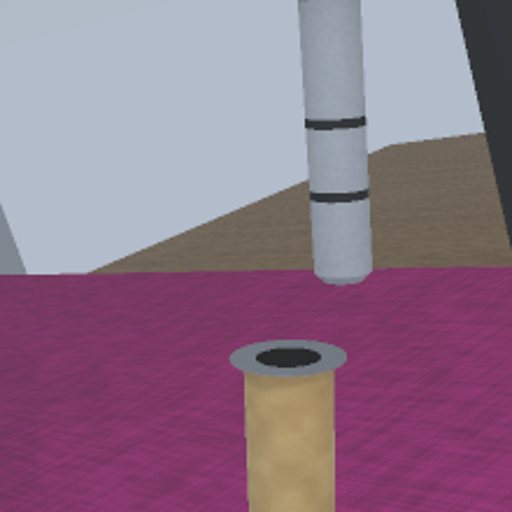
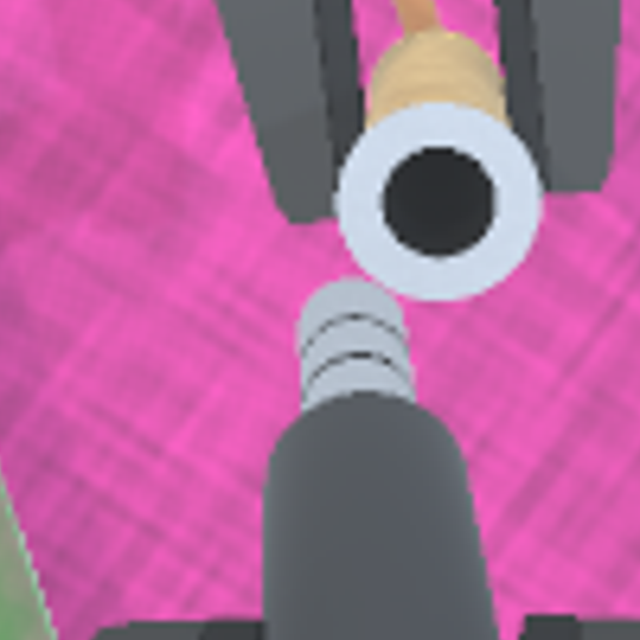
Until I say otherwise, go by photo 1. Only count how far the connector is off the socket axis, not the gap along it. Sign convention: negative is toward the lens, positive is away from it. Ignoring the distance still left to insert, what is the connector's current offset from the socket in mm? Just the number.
5
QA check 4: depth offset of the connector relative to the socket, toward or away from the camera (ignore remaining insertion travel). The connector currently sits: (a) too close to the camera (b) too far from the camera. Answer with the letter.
b
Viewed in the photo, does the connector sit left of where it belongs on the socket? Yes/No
No
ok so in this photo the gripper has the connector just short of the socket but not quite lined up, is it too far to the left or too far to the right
too far to the right
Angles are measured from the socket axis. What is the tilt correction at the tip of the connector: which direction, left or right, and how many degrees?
Left, 3°
